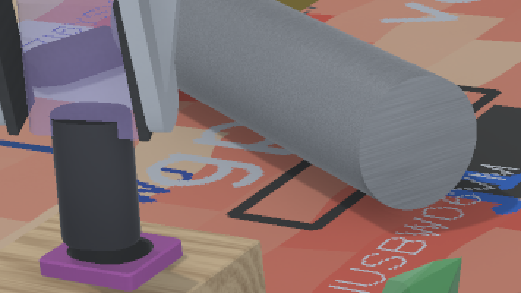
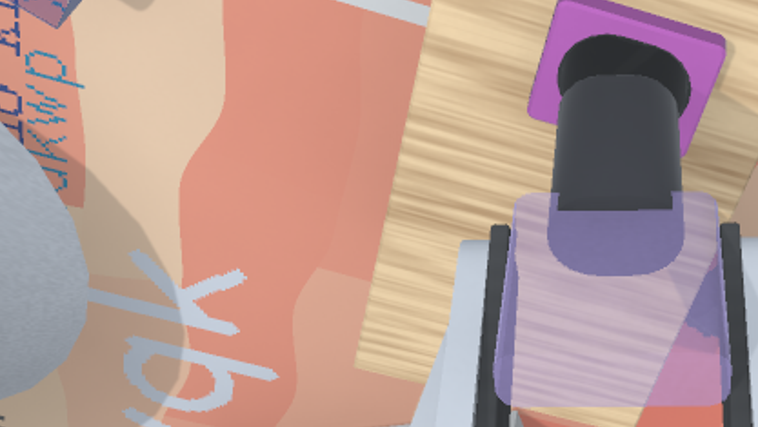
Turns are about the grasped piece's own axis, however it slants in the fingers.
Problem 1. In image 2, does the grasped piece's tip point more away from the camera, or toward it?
Away
